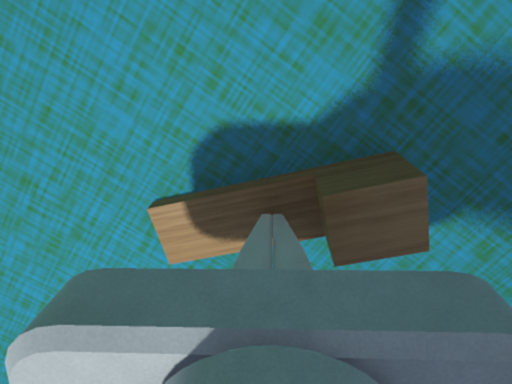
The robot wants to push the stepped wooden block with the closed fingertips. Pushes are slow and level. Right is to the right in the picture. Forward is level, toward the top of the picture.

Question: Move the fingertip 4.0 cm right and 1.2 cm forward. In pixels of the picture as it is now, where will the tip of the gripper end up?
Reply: [352, 200]

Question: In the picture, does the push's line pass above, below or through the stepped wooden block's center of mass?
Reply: Through it

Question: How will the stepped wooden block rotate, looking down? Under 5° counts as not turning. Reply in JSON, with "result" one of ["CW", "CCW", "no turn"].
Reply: {"result": "no turn"}

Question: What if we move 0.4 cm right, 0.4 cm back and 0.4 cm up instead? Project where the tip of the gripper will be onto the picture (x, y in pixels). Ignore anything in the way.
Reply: [280, 230]
